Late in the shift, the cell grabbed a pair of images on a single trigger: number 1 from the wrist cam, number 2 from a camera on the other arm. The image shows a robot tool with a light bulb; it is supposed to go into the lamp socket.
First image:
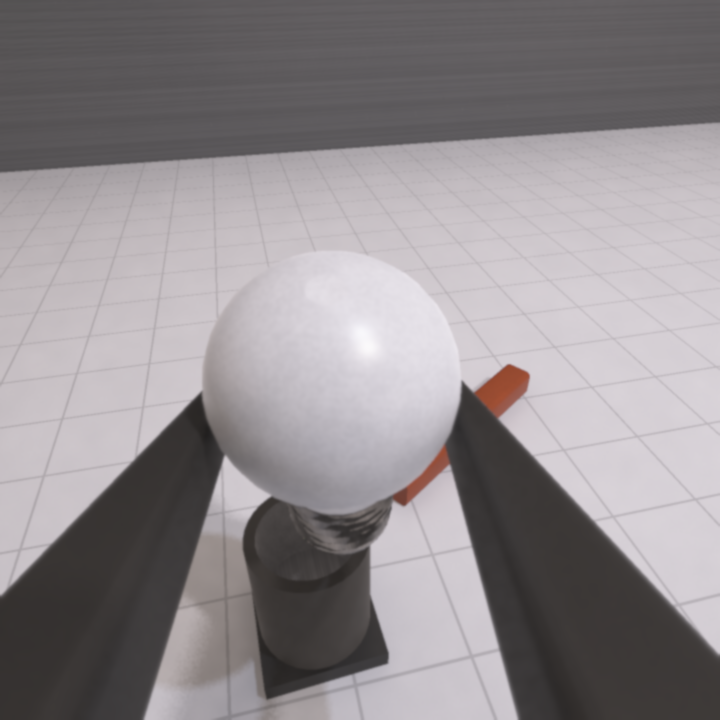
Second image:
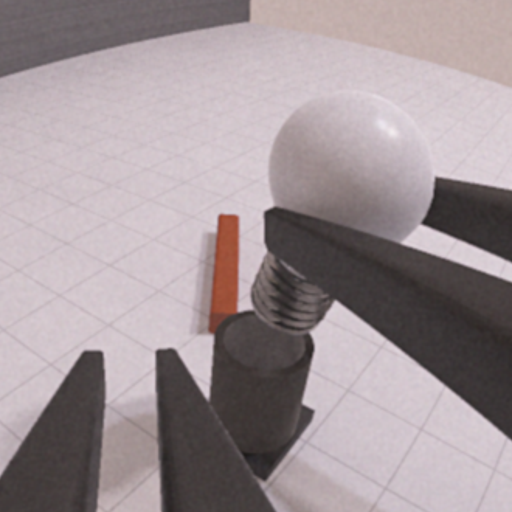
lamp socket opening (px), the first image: (306, 533)
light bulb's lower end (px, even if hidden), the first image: (341, 505)
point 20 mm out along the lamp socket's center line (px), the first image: (301, 481)
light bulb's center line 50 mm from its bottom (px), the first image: (333, 392)
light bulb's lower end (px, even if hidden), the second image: (286, 304)
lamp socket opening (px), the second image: (264, 340)
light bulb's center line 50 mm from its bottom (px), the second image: (345, 185)
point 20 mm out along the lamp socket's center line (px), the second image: (271, 291)
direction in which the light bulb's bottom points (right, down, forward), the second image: [-0.15, 0.60, 0.79]
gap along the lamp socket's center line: 10 mm
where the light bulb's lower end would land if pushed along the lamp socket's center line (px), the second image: (282, 328)
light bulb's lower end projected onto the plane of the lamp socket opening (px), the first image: (342, 530)

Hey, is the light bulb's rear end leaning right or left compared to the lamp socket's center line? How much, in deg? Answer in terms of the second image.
right, 12.6°

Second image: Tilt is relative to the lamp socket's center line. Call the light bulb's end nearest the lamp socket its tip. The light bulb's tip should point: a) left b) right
b

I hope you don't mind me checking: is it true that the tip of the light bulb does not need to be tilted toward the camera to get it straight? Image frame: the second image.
No

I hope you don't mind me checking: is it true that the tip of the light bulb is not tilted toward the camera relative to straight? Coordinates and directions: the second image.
Yes

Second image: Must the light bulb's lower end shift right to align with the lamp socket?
no

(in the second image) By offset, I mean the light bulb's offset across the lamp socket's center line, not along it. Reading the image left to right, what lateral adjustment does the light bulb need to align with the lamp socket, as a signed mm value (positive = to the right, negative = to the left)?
-5 mm

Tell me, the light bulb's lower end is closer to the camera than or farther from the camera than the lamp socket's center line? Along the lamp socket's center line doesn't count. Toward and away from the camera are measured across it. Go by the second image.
farther

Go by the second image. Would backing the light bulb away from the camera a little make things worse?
Yes

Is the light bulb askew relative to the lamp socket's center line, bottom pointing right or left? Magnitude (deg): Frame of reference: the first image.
right, 1.4°
